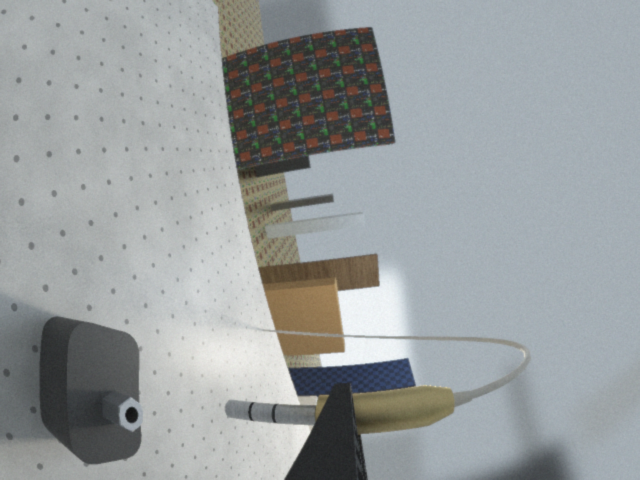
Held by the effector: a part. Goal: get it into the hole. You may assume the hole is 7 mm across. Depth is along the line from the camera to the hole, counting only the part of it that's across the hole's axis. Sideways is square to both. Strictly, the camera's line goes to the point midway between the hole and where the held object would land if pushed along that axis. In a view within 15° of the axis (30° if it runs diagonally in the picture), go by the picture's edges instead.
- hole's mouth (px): (131, 415)
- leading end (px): (228, 408)
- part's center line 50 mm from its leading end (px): (392, 410)
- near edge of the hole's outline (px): (125, 413)
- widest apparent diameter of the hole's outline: 17 px
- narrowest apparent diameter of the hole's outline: 13 px
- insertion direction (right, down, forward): [-0.98, 0.12, 0.13]
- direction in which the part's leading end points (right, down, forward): [-0.98, 0.14, 0.17]
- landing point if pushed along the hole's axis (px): (144, 390)
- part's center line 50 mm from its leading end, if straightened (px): (391, 408)

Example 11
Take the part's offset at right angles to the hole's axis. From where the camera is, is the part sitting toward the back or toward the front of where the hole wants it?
back

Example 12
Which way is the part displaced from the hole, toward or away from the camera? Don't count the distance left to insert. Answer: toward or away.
away

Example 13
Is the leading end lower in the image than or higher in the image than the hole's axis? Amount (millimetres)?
higher, 12 mm

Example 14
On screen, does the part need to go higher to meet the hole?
No

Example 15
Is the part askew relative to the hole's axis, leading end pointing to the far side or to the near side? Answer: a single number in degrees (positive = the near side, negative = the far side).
-2

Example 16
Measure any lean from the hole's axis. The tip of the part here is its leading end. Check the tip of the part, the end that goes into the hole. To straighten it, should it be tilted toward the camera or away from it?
Toward the camera
